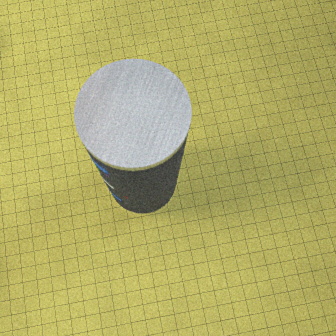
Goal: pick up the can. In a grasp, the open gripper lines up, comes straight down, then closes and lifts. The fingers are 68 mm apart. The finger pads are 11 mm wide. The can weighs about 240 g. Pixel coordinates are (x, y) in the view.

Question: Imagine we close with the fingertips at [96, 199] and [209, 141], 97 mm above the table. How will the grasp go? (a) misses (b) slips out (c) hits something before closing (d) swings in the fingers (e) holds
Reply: e
